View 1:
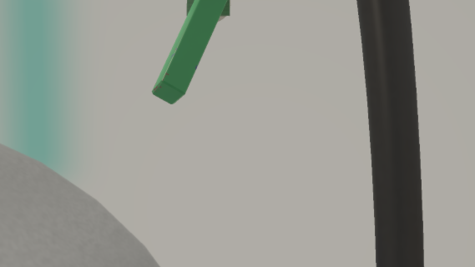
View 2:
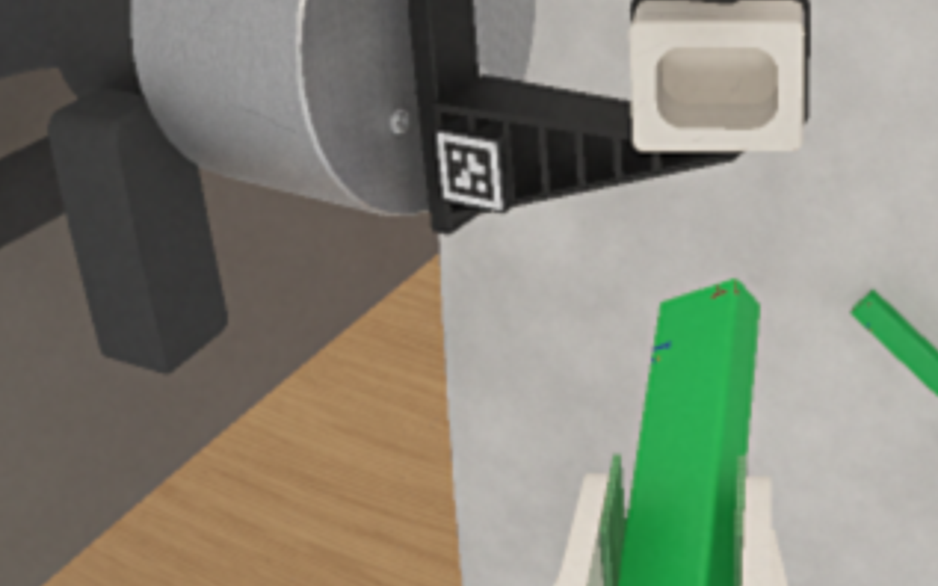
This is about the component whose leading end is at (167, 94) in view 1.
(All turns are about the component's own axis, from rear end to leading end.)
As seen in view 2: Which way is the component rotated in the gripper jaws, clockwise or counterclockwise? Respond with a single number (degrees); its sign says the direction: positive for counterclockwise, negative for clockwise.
+30
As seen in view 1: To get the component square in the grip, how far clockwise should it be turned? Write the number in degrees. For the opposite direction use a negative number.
-30
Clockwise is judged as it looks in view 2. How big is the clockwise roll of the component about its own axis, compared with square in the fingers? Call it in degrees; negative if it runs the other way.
-30
